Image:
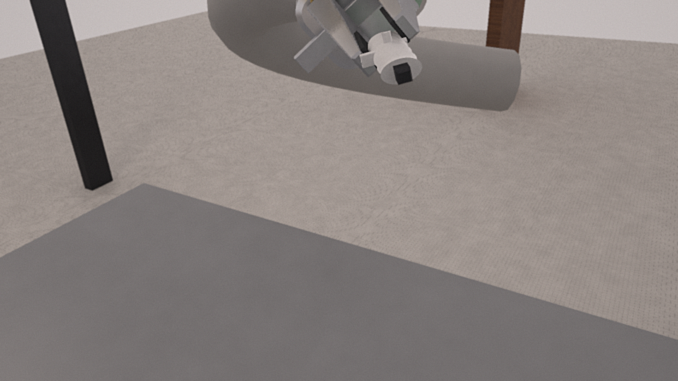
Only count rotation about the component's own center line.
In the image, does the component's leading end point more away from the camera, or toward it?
Toward
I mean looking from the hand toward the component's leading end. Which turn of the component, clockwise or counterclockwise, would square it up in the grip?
Clockwise
